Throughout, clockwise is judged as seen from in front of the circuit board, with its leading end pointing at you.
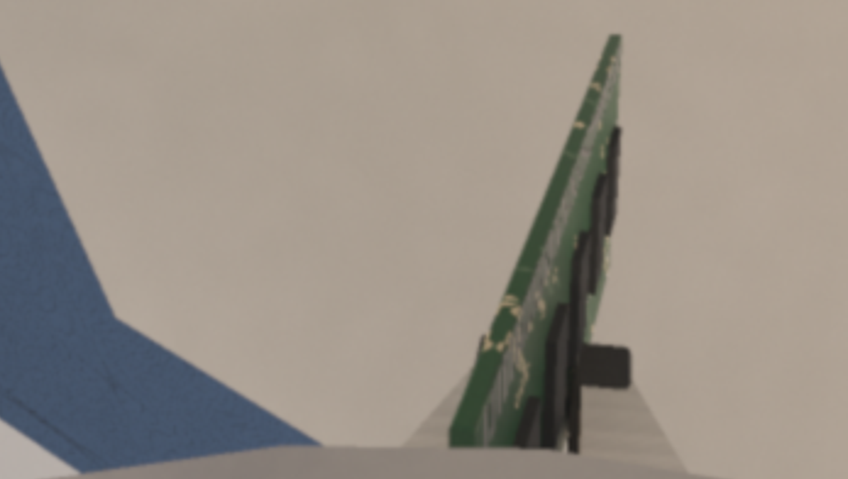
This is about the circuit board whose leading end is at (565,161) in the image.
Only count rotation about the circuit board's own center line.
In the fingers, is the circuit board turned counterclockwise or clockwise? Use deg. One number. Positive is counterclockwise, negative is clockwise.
-6.3
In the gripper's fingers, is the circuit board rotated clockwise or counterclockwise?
Clockwise
